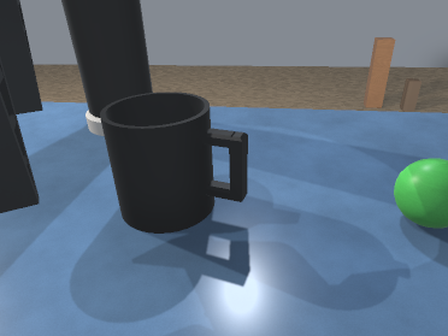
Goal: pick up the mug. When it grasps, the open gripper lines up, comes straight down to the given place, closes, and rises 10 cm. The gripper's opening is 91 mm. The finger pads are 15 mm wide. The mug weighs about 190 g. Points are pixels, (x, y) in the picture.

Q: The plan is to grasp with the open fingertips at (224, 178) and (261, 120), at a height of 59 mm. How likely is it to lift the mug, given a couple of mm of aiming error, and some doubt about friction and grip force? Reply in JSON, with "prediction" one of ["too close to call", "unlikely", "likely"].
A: {"prediction": "likely"}
